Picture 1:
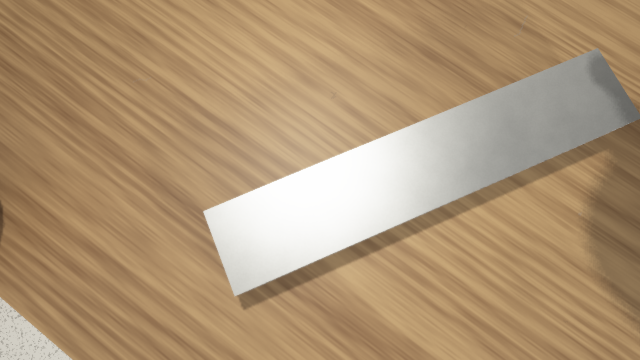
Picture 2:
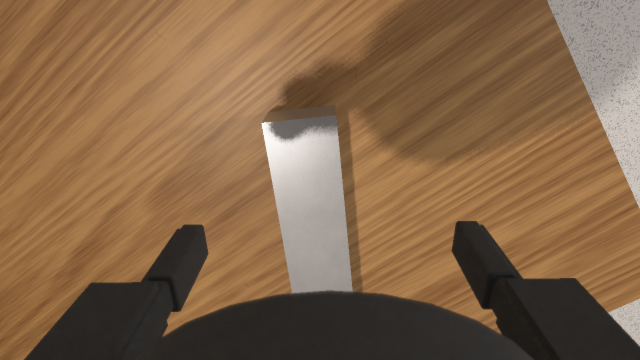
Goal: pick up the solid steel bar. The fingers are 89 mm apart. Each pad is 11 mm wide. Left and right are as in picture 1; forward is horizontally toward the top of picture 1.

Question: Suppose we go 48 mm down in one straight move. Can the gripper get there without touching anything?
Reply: Yes
